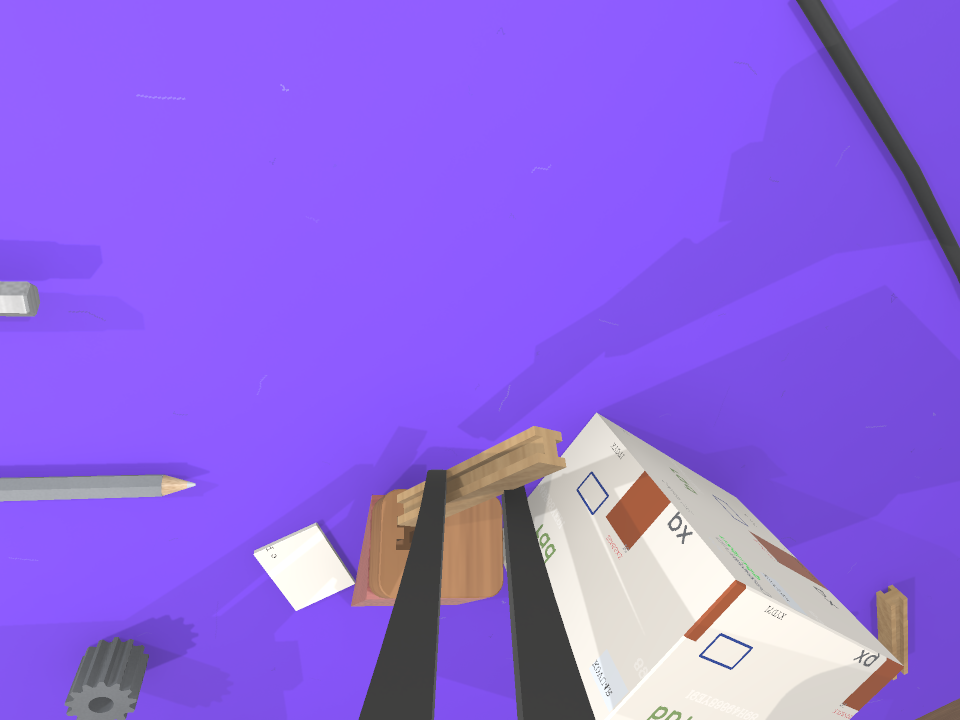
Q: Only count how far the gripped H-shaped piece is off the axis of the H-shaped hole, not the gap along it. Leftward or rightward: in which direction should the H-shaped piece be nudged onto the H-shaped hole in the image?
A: Rightward
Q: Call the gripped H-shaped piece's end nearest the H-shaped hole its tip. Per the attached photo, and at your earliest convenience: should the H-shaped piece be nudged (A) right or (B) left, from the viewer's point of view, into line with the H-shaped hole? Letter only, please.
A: A
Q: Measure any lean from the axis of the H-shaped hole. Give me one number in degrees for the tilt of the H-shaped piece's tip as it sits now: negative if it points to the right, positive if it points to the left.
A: +20°
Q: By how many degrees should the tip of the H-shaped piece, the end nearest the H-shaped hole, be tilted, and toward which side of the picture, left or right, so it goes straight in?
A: 20° to the right
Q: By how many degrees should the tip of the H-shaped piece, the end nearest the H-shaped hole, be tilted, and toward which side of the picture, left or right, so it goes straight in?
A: 20° to the right
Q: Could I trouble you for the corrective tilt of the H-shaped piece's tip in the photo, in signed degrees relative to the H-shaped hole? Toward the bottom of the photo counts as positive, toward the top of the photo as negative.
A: -9°
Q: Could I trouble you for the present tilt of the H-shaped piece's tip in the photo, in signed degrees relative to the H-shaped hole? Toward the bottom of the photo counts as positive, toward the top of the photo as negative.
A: +9°
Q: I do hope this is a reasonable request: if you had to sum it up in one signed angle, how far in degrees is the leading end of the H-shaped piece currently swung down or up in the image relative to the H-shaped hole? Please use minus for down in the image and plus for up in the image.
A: -9°
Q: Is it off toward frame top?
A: Yes
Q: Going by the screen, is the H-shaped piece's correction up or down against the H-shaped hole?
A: The correction is down on the screen.
